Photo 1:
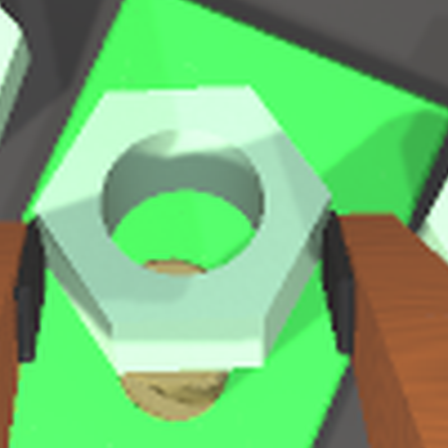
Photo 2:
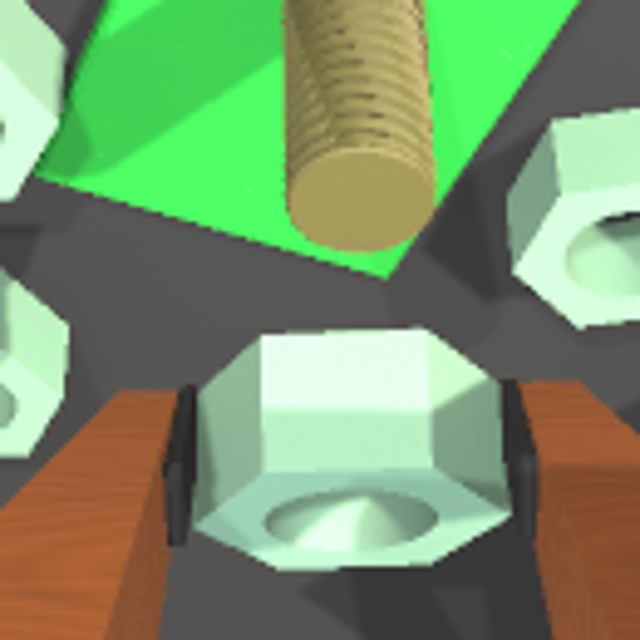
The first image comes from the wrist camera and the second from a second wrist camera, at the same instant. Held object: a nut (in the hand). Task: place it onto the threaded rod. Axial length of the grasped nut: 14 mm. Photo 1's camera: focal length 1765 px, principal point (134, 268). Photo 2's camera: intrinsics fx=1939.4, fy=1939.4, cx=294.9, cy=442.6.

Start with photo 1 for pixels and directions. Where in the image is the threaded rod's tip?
(169, 322)

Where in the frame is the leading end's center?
(184, 259)

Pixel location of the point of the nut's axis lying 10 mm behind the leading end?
(182, 217)

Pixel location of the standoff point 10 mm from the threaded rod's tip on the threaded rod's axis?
(168, 308)

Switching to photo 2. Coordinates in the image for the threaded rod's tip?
(360, 204)

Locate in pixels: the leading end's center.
(347, 388)

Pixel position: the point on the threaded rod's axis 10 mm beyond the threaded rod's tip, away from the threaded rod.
(363, 278)

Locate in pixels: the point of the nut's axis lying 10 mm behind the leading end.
(350, 485)

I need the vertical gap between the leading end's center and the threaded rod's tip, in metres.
0.0210

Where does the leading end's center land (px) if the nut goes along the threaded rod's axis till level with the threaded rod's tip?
(342, 229)

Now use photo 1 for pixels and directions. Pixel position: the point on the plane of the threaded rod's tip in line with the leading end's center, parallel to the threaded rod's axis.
(185, 292)

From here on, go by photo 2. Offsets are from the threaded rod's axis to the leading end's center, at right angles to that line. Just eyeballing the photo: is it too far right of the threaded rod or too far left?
It's too far left.

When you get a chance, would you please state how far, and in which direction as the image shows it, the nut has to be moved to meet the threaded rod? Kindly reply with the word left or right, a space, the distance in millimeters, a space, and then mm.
right 1.9 mm

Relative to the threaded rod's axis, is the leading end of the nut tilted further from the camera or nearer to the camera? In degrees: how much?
14° nearer

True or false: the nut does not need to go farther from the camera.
True

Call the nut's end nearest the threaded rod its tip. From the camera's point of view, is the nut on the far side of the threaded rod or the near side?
The far side
